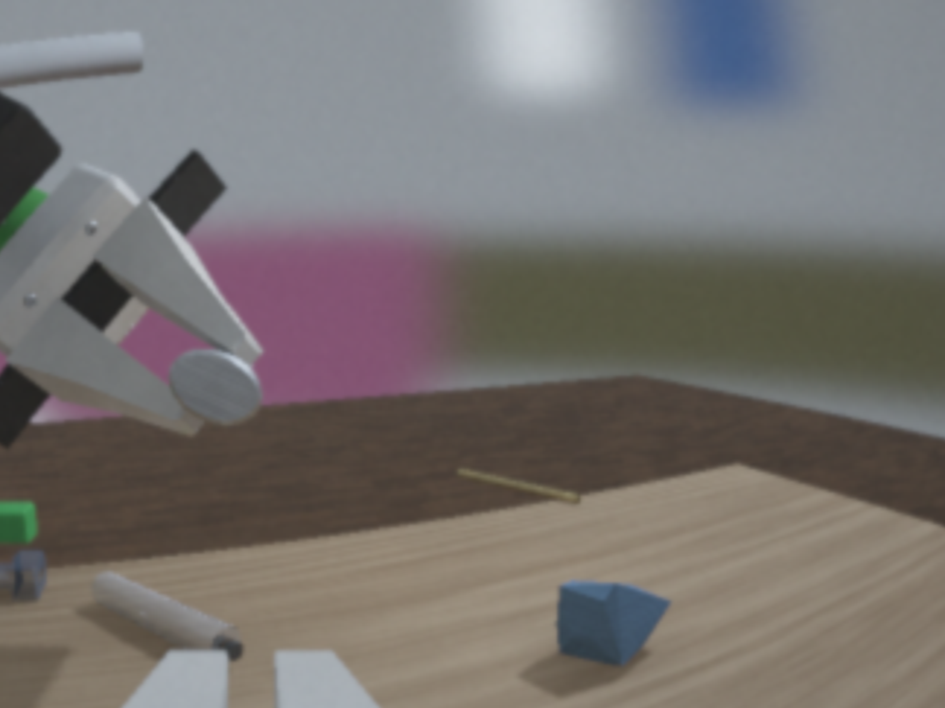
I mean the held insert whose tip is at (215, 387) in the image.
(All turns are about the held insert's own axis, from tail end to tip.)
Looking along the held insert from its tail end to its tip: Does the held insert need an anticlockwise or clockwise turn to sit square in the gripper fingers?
Anticlockwise

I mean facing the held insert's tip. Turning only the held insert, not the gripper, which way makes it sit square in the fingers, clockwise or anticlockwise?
Clockwise
